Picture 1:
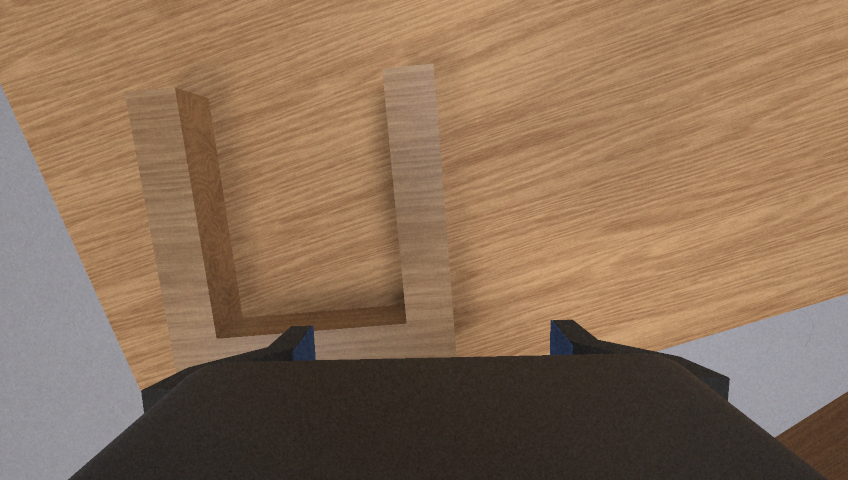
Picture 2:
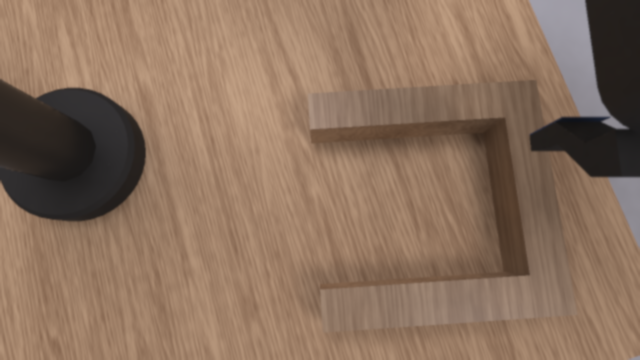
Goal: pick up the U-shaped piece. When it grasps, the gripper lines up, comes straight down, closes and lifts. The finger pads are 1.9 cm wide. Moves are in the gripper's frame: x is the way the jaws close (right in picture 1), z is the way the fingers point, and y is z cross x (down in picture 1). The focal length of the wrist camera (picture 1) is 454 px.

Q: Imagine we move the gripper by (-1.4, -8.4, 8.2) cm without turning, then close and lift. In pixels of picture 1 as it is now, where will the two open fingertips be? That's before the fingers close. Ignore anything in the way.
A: (317, 132) and (482, 128)

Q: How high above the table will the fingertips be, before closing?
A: 1.3 cm

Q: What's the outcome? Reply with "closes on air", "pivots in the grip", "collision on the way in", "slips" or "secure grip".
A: secure grip
